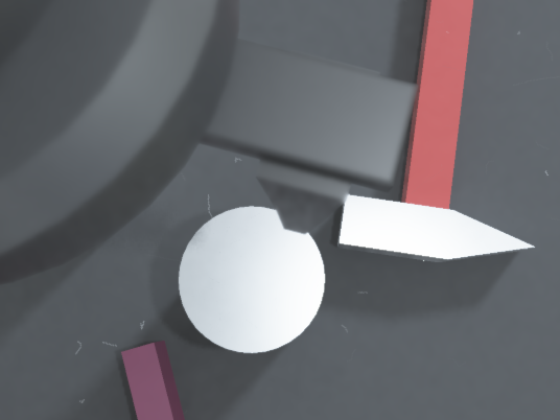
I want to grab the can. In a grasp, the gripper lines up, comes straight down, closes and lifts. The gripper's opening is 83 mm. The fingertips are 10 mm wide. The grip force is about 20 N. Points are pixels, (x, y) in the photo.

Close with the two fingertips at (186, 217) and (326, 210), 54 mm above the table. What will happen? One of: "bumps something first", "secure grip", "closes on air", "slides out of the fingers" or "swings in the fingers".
slides out of the fingers
